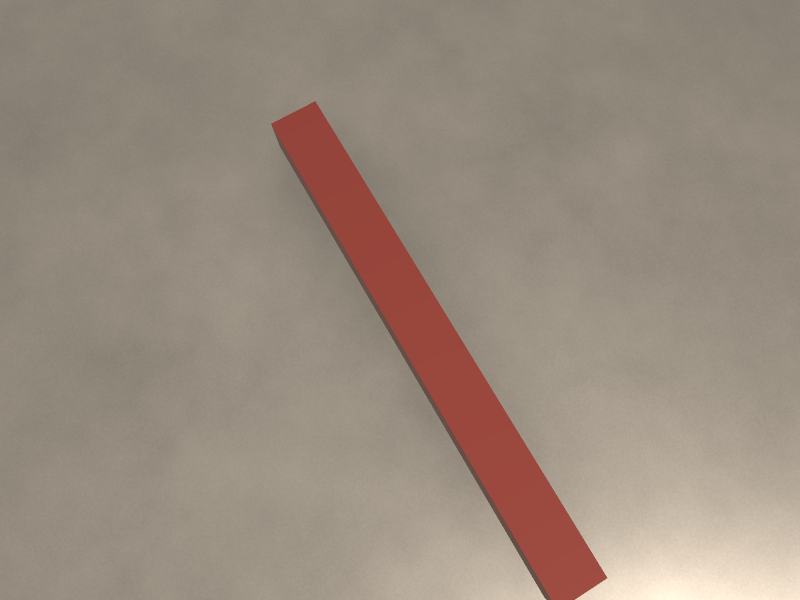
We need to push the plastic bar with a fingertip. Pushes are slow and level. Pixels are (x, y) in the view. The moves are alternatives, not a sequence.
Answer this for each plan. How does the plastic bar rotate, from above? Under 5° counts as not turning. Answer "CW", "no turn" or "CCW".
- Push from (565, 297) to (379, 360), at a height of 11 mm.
CW
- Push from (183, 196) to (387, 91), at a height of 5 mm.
CW
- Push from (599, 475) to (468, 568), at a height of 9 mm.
CW
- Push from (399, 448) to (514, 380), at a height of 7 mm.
CCW
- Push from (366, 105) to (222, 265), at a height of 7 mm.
CCW
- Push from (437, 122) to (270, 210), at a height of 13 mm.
CCW
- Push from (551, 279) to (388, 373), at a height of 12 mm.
CW
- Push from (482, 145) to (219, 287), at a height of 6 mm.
CCW
